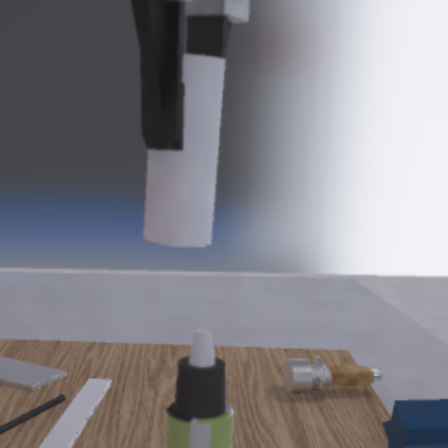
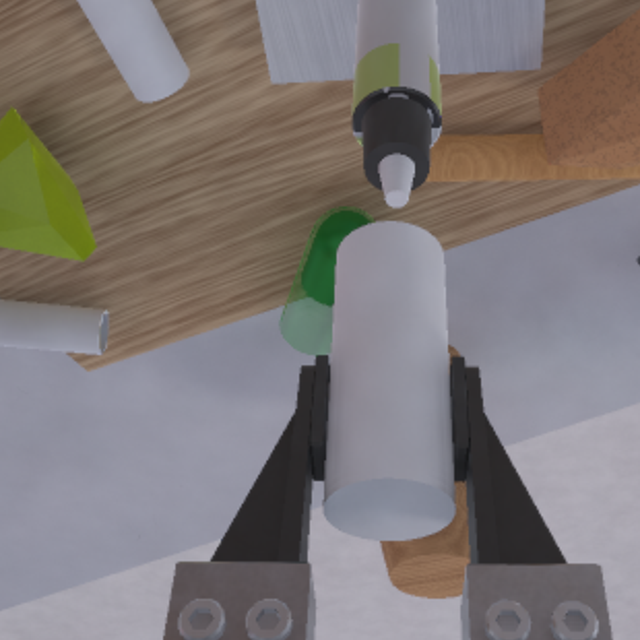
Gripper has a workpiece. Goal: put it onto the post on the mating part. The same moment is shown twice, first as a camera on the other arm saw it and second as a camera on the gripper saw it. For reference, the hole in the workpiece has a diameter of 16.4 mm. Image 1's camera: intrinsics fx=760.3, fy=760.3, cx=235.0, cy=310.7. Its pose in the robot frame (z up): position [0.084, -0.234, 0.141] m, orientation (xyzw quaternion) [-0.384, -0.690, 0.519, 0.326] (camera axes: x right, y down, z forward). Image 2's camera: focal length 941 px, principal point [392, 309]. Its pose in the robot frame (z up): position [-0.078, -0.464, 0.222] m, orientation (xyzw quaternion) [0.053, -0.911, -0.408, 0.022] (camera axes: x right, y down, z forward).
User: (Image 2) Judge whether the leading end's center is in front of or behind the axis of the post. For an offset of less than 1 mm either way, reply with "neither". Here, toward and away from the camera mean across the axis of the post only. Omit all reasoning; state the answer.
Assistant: in front
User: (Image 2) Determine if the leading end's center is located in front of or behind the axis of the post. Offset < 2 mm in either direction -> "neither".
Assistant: in front
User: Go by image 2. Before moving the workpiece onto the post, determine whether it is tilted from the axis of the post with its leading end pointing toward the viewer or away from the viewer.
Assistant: toward
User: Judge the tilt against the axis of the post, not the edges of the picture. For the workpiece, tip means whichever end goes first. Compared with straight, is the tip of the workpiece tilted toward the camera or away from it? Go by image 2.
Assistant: The tip is tilted 2.0° toward the camera.
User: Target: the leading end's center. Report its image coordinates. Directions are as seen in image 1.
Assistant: [177, 240]
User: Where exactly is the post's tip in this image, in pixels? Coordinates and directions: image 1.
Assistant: [203, 331]
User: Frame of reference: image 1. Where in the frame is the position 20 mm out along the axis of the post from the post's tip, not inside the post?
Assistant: [206, 261]
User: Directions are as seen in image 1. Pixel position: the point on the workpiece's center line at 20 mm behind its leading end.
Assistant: [182, 167]
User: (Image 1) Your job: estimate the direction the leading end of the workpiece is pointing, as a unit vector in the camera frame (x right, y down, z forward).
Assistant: [-0.08, 0.96, 0.26]
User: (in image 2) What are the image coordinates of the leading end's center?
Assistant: [390, 258]
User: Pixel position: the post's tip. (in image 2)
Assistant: [396, 199]
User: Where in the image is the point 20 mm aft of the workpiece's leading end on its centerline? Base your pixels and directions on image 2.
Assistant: [389, 350]
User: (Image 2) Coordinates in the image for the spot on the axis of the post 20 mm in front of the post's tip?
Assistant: [396, 271]
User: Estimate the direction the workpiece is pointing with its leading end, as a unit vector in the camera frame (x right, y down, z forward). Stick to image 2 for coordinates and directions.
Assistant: [0.00, -0.77, 0.64]
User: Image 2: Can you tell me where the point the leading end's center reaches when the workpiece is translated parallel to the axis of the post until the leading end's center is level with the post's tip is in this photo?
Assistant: [390, 165]
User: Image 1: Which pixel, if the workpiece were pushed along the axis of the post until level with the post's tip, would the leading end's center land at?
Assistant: [174, 327]
